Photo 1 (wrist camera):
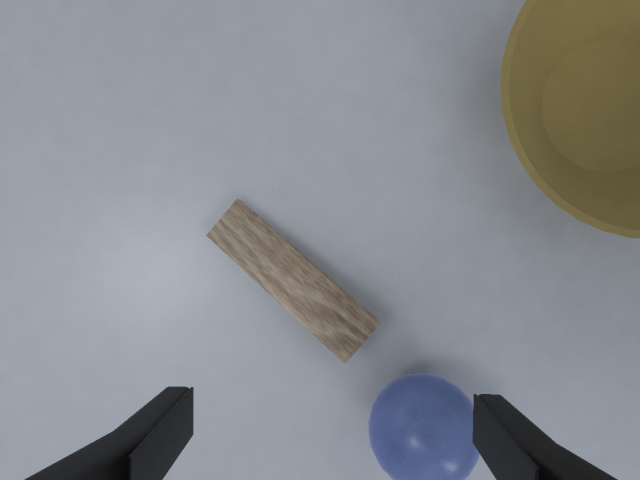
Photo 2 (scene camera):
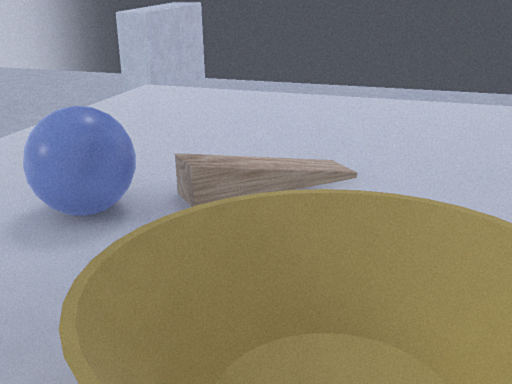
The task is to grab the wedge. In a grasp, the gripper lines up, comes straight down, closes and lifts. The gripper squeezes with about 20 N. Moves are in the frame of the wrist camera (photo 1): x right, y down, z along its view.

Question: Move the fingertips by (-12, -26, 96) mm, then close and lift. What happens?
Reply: It's held firmly, and lifts cleanly.
